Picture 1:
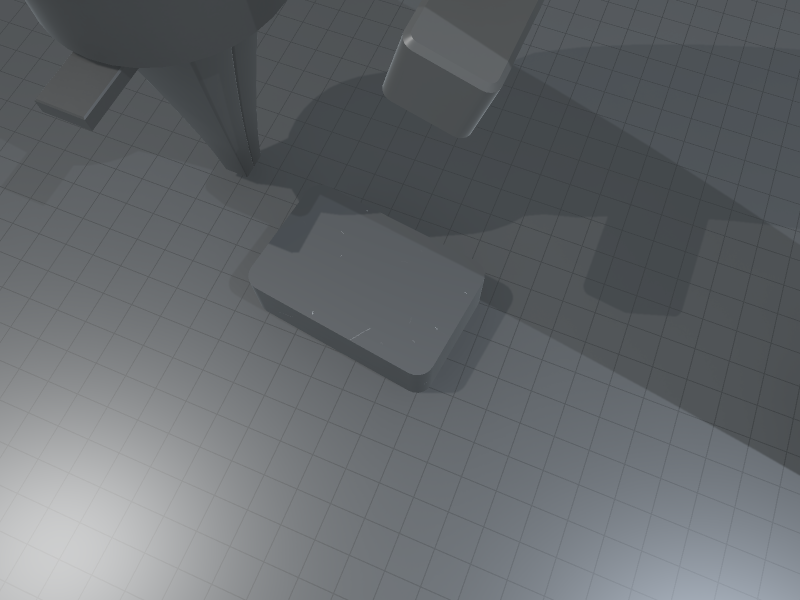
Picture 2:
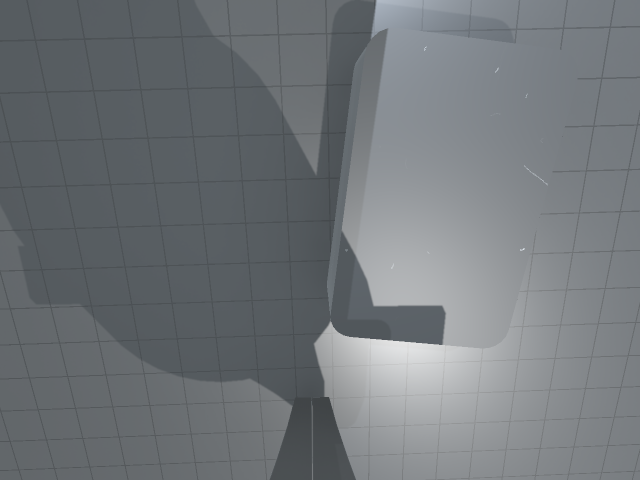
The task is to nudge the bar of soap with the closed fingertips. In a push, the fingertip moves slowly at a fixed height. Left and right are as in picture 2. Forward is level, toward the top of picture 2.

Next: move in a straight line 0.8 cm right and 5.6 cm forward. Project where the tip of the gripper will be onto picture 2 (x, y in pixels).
(335, 263)

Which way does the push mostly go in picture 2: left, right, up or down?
up

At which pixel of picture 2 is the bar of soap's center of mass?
(430, 199)

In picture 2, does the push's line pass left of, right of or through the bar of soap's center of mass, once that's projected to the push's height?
Left of it

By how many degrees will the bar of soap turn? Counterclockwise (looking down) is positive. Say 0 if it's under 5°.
-11

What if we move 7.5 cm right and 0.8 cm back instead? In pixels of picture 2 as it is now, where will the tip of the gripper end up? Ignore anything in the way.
(508, 422)

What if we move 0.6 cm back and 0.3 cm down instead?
(312, 416)
